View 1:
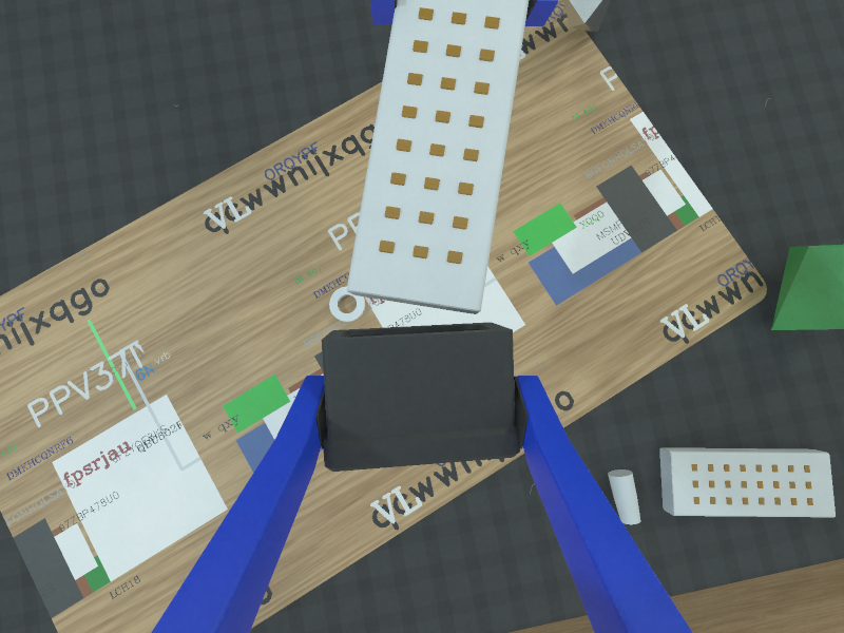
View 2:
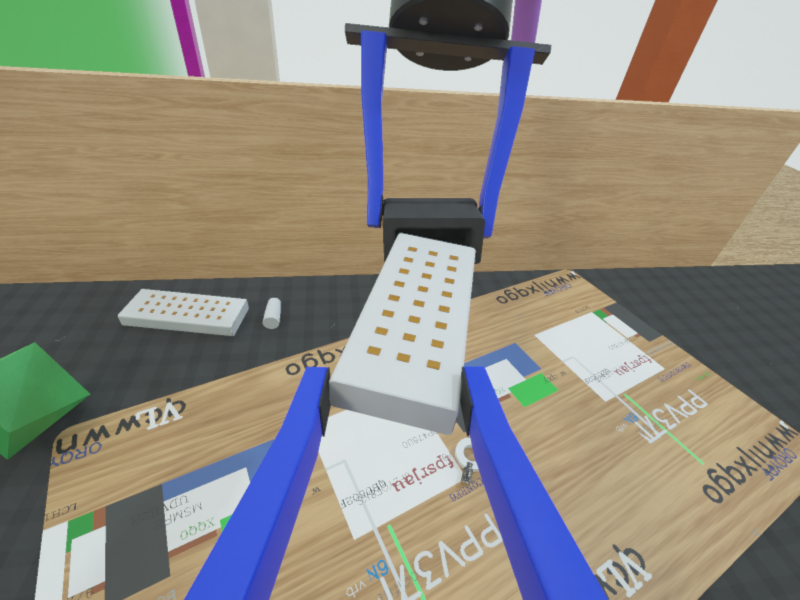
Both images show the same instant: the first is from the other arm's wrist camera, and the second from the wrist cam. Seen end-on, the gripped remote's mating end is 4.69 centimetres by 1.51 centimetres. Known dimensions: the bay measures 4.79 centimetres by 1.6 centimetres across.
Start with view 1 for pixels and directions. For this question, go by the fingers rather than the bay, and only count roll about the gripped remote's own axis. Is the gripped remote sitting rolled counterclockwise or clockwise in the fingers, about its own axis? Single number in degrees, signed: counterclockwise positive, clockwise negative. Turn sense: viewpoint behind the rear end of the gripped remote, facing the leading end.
-6.6
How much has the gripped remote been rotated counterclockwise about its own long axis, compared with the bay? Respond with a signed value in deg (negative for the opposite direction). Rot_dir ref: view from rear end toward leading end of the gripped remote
-7.3
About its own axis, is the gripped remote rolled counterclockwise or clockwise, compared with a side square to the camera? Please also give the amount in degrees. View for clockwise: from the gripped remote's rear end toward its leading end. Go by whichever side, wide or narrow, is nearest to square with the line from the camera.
clockwise, 3.8°
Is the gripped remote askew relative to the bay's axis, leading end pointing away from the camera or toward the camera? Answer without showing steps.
toward
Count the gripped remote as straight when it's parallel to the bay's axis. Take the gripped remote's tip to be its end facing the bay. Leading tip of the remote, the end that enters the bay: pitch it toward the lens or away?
Away
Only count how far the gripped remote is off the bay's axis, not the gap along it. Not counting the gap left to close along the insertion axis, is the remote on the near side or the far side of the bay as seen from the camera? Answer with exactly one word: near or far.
far
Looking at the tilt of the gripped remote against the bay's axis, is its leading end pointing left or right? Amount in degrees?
left, 11.8°
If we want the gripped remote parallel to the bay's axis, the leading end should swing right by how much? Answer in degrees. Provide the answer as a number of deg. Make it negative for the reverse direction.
+11.8
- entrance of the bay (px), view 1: (415, 330)
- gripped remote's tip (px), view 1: (413, 303)
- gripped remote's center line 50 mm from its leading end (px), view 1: (435, 167)
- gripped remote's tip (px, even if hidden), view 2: (434, 251)
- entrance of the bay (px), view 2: (433, 241)
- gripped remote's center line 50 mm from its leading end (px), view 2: (421, 298)
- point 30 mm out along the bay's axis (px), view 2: (438, 260)
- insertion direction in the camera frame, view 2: [-0.01, -0.49, 0.87]
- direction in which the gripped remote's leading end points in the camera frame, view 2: [0.20, -0.57, 0.80]
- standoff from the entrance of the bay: 9.5 mm
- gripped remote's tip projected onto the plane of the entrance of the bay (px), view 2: (433, 245)
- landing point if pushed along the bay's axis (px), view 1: (415, 329)
